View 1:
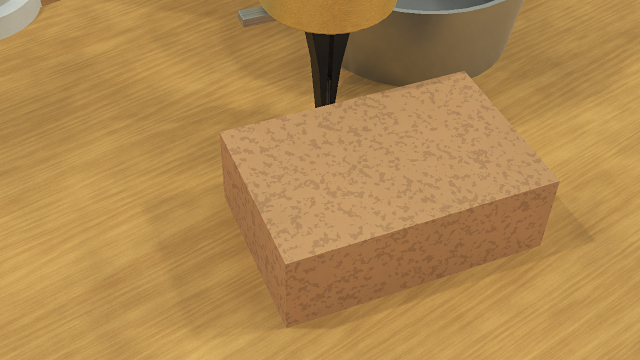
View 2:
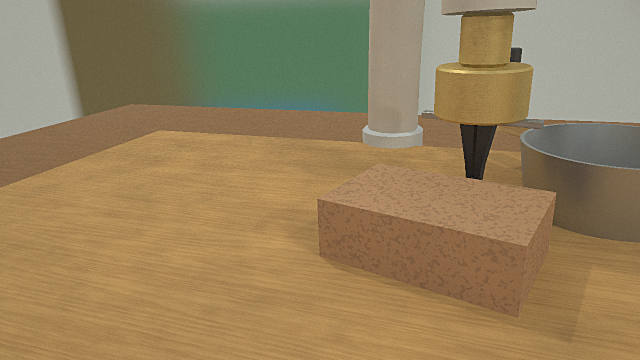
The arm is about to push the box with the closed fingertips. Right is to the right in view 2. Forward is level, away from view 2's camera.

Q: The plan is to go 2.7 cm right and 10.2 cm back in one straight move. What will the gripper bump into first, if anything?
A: The box
